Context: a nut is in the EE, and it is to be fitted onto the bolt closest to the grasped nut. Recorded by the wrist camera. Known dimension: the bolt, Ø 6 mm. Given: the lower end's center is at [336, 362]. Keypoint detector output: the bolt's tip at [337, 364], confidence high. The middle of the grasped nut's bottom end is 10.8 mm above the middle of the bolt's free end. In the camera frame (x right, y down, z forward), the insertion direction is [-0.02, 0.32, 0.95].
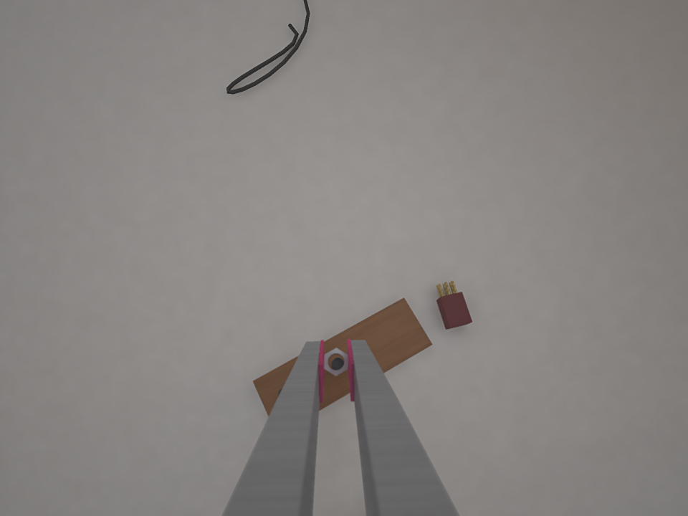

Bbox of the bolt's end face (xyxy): [331, 357, 344, 371]
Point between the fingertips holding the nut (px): [335, 355]
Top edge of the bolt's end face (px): [338, 357]
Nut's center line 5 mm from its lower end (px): [336, 361]
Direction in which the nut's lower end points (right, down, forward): [-0.02, 0.32, 0.95]
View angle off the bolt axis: 3°
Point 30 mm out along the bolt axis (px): [338, 360]
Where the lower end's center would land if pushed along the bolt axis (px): [336, 363]
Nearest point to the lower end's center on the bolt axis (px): [338, 363]

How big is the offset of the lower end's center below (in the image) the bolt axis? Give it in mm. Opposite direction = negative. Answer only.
-0.3

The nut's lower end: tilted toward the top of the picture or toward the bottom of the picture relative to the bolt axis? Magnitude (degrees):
0°
